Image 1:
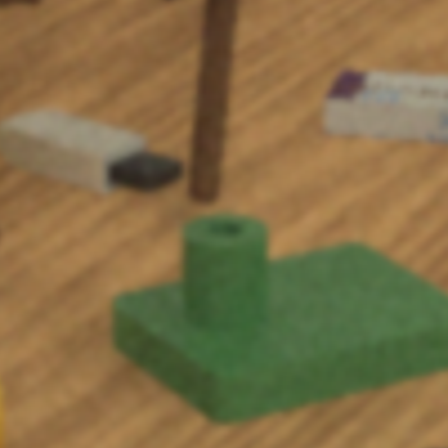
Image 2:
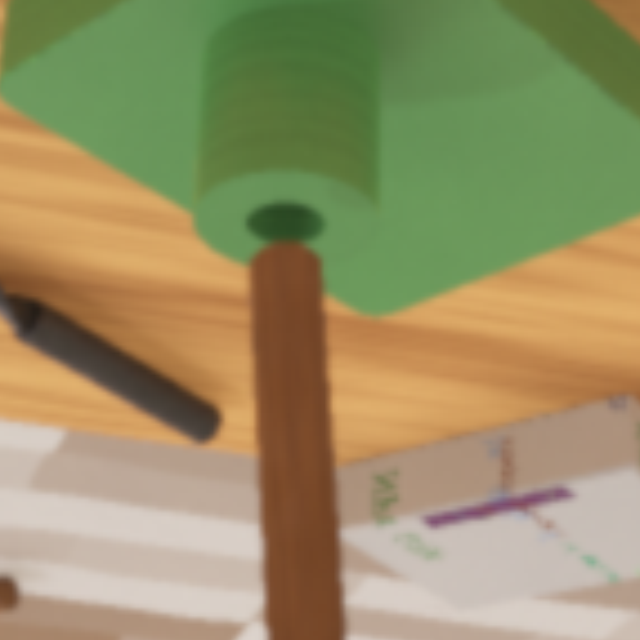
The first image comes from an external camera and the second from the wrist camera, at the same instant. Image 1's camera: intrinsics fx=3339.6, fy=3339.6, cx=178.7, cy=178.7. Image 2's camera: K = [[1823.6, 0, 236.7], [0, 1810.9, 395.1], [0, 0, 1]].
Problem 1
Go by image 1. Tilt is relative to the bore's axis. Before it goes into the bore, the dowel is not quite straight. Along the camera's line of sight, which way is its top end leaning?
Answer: Away from the camera
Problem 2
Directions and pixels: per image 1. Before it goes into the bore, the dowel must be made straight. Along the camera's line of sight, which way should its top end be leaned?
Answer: Toward the camera
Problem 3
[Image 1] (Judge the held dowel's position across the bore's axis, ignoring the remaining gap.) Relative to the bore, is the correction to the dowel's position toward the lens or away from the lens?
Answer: Toward the lens
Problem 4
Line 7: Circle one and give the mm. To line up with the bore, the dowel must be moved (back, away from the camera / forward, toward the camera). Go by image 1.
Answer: Forward, toward the camera, 1.0 mm
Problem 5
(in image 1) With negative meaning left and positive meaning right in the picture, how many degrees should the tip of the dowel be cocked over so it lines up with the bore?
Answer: 6°
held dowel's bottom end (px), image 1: (202, 199)
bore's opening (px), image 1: (225, 229)
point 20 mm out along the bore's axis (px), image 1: (224, 132)
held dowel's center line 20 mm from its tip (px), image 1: (212, 101)
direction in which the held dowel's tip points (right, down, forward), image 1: [-0.09, 0.95, 0.30]
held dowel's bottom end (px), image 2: (284, 253)
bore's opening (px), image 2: (285, 224)
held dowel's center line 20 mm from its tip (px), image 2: (296, 471)
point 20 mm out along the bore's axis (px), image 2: (279, 423)
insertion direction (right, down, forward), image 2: [0.04, -0.89, 0.45]
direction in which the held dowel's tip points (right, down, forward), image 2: [-0.04, -0.92, 0.38]
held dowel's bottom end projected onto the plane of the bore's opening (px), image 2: (286, 196)
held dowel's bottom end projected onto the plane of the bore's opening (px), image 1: (202, 227)
